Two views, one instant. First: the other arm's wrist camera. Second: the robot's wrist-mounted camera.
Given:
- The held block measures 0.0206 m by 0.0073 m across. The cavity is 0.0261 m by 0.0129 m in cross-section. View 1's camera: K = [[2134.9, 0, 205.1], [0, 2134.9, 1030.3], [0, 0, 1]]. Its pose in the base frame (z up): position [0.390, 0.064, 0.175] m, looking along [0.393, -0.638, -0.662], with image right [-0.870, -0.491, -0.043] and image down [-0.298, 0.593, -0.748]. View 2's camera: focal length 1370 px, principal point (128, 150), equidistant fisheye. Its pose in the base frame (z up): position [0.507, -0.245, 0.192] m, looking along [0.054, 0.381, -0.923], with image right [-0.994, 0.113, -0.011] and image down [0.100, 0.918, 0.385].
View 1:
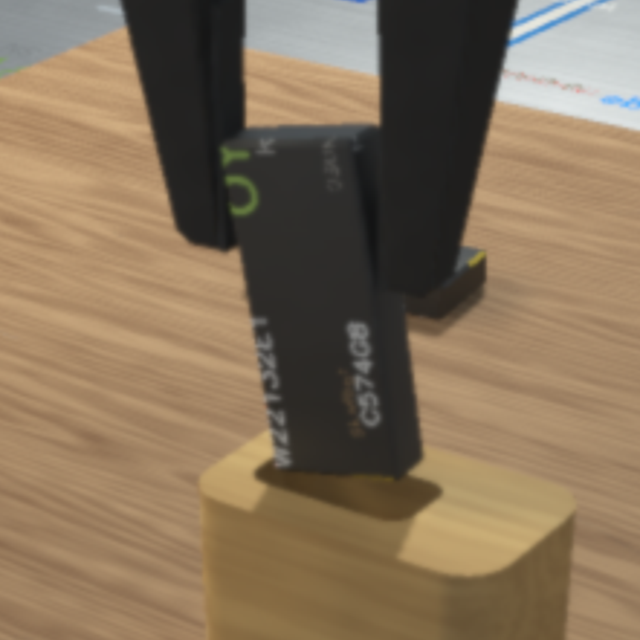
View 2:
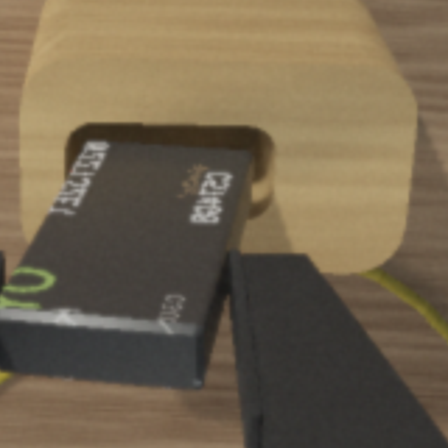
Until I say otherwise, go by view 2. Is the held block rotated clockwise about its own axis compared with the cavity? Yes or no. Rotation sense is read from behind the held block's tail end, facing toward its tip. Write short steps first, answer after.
Across its tip, its midline runs from (93, 166) to (247, 176)
Matched to the cavity, that would run from (93, 163) to (247, 178)
So it's rolled about 2° counterclockwise
So: no
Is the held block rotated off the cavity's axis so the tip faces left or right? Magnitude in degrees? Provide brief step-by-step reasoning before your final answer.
Tip at (169, 171)
30 mm back along its center line: (123, 284)
If it were straight, that would be at (174, 287)
The difference has a component of 51.0 px left
At about 9.75 px/mm, that's 51.0 / 9.75 = 5.2 mm
Its tail end leans asin(5.2 / 30) = 10° that way, so its tip points right
So: 10 deg right
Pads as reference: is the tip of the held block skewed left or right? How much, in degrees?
10 deg right
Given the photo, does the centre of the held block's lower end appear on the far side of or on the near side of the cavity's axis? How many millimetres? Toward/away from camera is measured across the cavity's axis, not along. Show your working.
View 2: tip at (169, 171), cavity at (170, 172)
View 1: tip at (350, 467), cavity at (346, 482)
Let g be the gap along the axis, d the offset away from view 2's camera, and s the offset to the right in view 2
s ≈ -0.1 mm
In view 2 it looks -0.1 mm out along the axis: 0.4 g + 0.92 d = -0.1
In view 1 it looks 2.0 mm out along the axis: 0.89 g - 0.4 d - 0.23 s = 2.0
Solving: g = 1.8 mm, d = -0.9 mm
So: 0.9 mm to the near side
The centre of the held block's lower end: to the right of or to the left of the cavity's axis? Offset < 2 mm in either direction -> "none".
none
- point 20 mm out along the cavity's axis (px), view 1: (347, 342)
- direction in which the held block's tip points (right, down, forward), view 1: [0.18, 0.80, 0.57]
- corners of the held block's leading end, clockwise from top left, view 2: (92, 144), (247, 154), (246, 198), (93, 187)
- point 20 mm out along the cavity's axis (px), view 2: (173, 243)
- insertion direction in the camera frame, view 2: [0.01, -0.38, 0.92]
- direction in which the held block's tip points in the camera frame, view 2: [0.19, -0.38, 0.91]
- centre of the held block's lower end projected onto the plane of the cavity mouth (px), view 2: (169, 165)
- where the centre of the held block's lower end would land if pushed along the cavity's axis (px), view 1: (349, 479)
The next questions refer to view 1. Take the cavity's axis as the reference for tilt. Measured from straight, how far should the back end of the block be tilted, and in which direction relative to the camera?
6°, toward the camera
